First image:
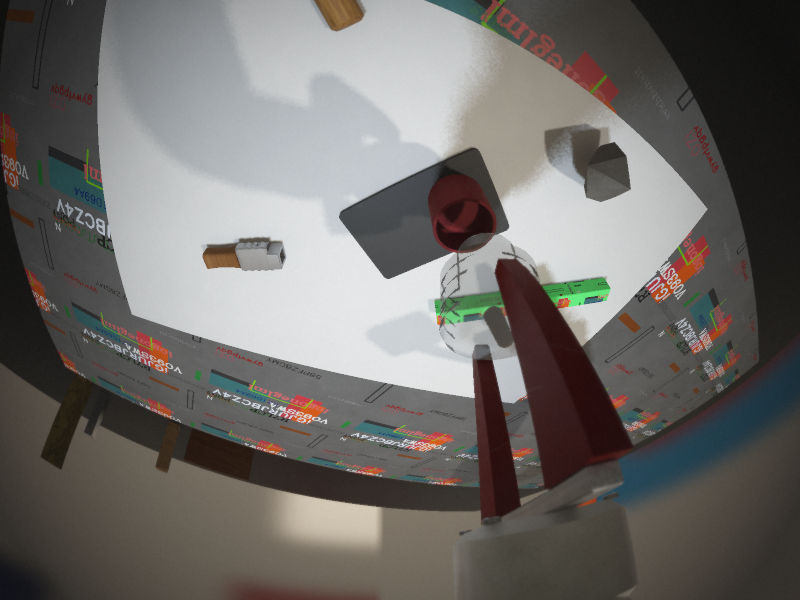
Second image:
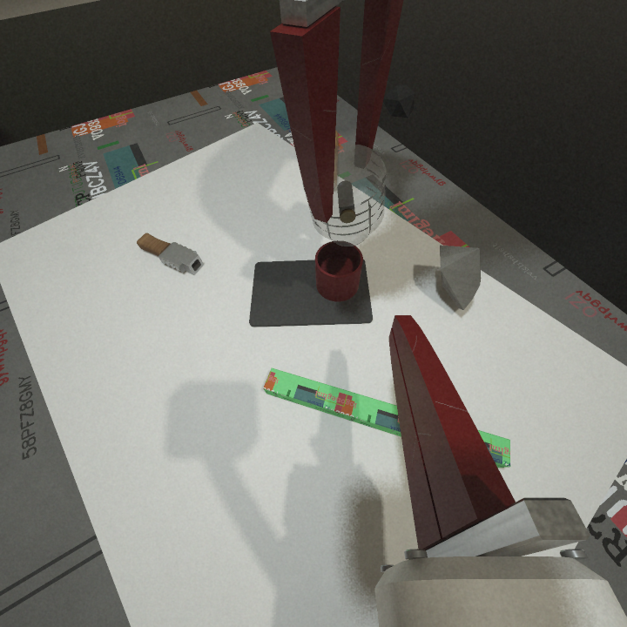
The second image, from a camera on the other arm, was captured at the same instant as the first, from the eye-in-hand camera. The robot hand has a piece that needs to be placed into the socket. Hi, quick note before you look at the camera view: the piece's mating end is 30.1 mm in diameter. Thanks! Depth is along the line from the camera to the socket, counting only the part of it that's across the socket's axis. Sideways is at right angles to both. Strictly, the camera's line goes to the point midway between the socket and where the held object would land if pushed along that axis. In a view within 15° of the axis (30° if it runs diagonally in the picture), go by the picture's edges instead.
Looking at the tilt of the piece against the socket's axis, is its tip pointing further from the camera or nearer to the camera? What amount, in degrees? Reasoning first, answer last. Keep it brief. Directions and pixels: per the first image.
Tip at [485, 253]
30 mm back along its center line: [491, 300]
If it were straight, that would be at [499, 294]
The difference has a component of 3.9 px further from the camera
At about 1.52 px/mm, that's 3.9 / 1.52 = 2.6 mm
Its rear end leans asin(2.6 / 30) = 5° that way, so its tip points nearer to the camera
Final answer: 5° nearer
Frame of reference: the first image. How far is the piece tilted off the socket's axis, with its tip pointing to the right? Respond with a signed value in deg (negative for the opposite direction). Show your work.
Tip at [485, 253]
30 mm back along its center line: [491, 300]
If it were straight, that would be at [499, 294]
The difference has a component of 9.6 px to the left
At about 2.2 px/mm, that's 9.6 / 2.2 = 4.4 mm
Its rear end leans asin(4.4 / 30) = 8° that way, so its tip points to the right
Final answer: 8
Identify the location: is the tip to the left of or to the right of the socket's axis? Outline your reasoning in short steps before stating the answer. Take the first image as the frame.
Tip at [485, 253], socket at [465, 227]
Gap along the axis ≈ 29.7 mm
Pushed straight in, it lands at [474, 223]
Its miss has a component of 10.3 px to the right
Scale that way ≈ 1.7 px/mm
Offset = 10.3 / 1.7 = 6.1 mm
Final answer: right
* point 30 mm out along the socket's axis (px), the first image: [475, 258]
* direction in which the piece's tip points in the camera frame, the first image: [0.09, -0.79, 0.61]
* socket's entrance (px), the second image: [338, 258]
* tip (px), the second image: [349, 230]
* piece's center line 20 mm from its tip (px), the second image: [347, 209]
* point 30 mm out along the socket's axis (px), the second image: [340, 230]
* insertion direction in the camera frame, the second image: [0.03, 0.50, 0.87]
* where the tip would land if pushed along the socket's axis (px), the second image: [346, 258]
